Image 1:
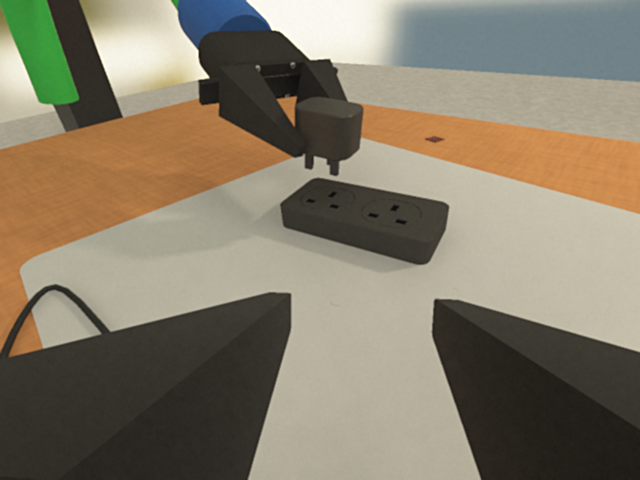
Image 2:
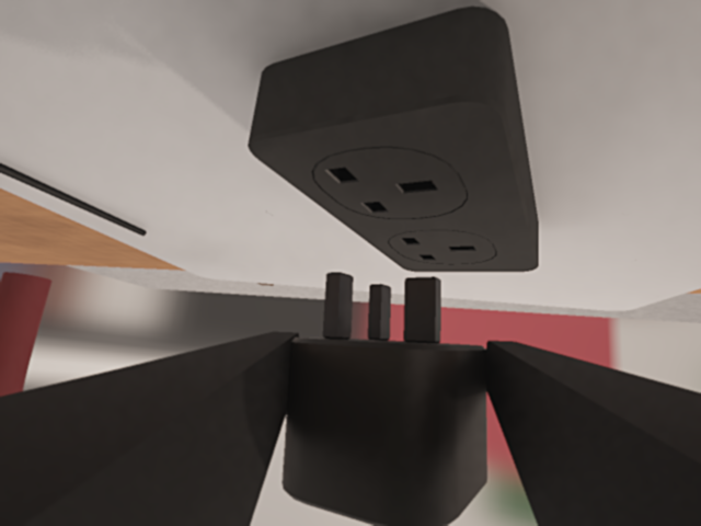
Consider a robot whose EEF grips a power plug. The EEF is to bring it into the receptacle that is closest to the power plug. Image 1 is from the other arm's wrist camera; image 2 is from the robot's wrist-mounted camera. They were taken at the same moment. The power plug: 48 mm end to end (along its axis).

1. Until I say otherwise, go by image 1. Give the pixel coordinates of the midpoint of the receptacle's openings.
(327, 198)
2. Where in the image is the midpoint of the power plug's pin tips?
(326, 167)
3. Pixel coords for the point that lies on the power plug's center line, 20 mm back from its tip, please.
(327, 143)
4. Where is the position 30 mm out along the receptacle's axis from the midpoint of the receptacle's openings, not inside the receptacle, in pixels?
(325, 164)
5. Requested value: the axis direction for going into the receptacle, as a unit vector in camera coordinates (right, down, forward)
[0.05, 0.83, 0.56]
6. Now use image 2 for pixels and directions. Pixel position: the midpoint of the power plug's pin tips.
(394, 278)
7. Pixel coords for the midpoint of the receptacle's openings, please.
(390, 189)
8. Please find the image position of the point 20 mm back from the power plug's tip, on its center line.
(392, 359)
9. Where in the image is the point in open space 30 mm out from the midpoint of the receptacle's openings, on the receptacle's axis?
(380, 296)
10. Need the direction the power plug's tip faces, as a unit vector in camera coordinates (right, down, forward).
[0.04, -0.98, 0.17]
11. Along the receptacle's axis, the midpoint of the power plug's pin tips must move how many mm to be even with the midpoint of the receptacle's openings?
25.7 mm
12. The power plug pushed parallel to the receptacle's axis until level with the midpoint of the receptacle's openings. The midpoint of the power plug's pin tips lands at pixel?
(403, 185)
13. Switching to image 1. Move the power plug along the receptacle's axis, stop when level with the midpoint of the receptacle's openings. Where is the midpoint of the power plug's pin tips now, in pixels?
(328, 195)
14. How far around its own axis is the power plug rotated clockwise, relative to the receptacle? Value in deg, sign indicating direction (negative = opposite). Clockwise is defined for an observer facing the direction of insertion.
-3.6
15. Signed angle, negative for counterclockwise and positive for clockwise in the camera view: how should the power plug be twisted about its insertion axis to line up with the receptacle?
3.6°
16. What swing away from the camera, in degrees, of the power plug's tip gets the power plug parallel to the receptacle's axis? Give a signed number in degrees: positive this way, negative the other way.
-1.6
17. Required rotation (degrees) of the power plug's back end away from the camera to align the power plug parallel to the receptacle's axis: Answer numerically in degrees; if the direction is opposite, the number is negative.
1.6
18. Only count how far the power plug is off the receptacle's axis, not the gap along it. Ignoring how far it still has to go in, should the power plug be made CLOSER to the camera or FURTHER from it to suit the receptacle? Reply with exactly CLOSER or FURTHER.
CLOSER
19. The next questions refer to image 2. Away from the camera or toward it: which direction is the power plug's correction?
Away from the camera.
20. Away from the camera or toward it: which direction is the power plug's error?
Toward the camera.
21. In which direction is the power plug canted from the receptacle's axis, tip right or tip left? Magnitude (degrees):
3.5° left
